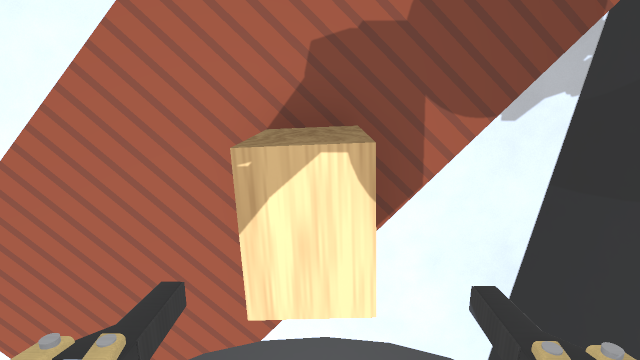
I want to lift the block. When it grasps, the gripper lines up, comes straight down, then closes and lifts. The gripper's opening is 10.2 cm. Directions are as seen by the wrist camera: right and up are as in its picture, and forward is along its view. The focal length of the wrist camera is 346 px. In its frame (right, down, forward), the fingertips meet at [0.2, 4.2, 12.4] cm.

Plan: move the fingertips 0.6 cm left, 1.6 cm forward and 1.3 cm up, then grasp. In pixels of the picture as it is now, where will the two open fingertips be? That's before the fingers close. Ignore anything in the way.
[185, 249] and [436, 252]

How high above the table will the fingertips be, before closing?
9.8 cm

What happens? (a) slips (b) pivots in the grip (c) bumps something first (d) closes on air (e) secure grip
d

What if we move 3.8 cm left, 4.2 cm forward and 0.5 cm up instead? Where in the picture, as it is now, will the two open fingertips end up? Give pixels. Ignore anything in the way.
[140, 255] and [351, 258]
